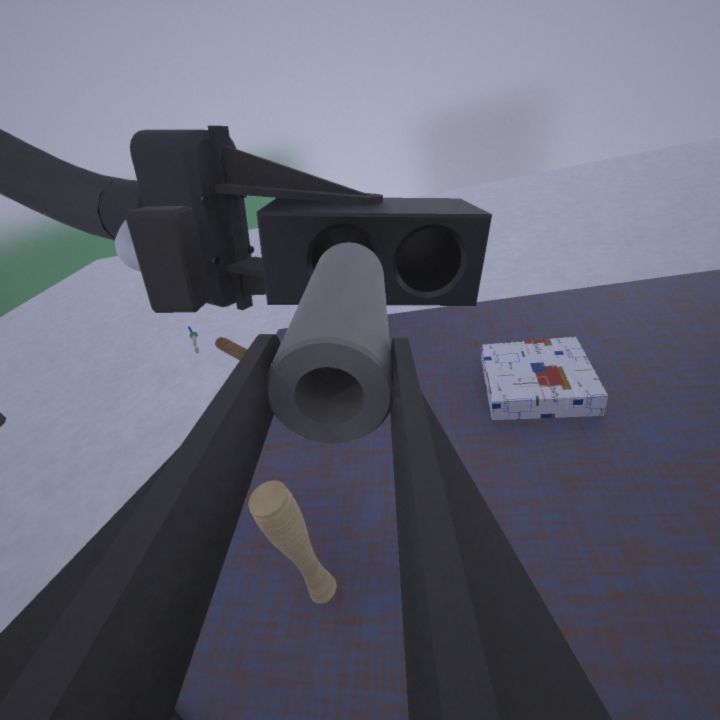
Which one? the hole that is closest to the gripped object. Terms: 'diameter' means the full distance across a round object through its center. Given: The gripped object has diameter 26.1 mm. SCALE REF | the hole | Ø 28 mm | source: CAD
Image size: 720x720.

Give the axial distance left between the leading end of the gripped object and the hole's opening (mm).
21.0 mm

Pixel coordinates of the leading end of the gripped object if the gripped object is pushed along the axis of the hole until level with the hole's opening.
[349, 262]

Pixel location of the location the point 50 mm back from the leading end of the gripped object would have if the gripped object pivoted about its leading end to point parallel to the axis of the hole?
[348, 335]

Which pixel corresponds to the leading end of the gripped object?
[349, 277]

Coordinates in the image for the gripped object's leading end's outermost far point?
[347, 309]

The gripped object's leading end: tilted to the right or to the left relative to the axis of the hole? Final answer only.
Right

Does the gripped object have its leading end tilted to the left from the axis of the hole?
No

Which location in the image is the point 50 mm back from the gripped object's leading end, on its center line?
[339, 335]

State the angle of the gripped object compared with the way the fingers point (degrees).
0°

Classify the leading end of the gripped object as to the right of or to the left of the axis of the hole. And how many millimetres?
Right, 2.6 mm

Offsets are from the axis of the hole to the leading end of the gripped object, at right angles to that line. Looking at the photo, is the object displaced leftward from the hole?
No

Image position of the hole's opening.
[343, 262]

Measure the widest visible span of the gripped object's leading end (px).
68 px

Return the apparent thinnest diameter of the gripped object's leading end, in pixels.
66 px
